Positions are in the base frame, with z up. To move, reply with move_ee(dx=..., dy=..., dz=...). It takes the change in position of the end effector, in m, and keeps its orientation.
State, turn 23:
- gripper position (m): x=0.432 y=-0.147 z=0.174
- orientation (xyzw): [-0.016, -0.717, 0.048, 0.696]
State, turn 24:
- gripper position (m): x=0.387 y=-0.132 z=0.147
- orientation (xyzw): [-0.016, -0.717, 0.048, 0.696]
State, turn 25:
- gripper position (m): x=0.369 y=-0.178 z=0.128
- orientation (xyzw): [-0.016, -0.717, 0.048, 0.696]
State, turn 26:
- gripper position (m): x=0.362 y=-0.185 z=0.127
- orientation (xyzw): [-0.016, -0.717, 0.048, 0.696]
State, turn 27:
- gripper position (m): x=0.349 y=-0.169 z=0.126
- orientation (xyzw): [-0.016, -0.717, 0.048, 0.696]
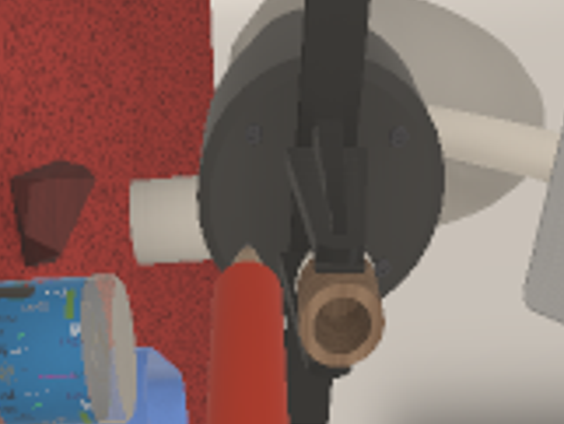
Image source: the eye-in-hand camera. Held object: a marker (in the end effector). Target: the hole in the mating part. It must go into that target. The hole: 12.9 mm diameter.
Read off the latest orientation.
[-0.016, -0.717, 0.048, 0.696]
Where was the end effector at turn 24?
x=0.387 y=-0.132 z=0.147
